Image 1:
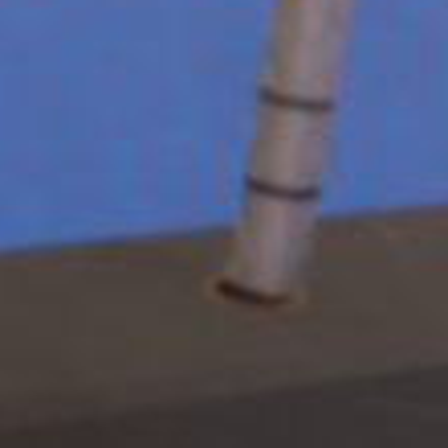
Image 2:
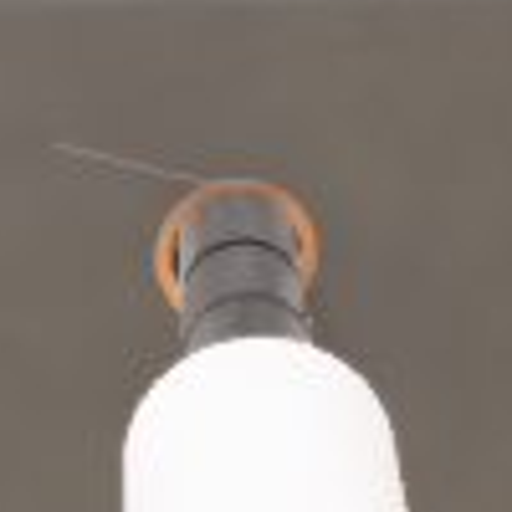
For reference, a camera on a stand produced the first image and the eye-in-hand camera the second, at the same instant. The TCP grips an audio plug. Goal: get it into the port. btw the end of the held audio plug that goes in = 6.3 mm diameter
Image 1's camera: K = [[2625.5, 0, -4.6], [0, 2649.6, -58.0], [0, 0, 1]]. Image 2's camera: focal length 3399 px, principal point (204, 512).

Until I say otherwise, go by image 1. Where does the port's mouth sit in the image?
(253, 291)

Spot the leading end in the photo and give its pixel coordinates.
(263, 293)

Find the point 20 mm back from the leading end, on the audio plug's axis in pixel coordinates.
(302, 61)

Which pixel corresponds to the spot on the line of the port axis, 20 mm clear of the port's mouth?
(282, 61)

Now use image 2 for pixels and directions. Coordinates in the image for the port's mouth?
(235, 255)

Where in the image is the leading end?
(236, 236)

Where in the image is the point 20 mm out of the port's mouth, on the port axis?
(274, 398)

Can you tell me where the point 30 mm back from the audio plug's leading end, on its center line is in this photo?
(259, 463)

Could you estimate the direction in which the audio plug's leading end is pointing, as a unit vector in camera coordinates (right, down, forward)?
[-0.03, -0.42, 0.91]

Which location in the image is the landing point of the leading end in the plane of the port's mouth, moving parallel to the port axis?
(235, 234)

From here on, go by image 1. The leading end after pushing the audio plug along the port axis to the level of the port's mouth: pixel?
(262, 296)

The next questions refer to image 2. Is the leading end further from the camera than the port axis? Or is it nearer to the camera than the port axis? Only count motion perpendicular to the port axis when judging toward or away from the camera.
Nearer

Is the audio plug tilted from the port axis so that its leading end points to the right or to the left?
Right

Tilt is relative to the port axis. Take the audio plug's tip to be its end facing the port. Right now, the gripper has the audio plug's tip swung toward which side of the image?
Right

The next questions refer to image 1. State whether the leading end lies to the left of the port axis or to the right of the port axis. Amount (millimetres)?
Right, 0.8 mm

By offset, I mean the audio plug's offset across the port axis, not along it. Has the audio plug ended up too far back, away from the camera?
No

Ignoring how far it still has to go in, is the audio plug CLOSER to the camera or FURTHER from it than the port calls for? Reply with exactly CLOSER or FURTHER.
CLOSER
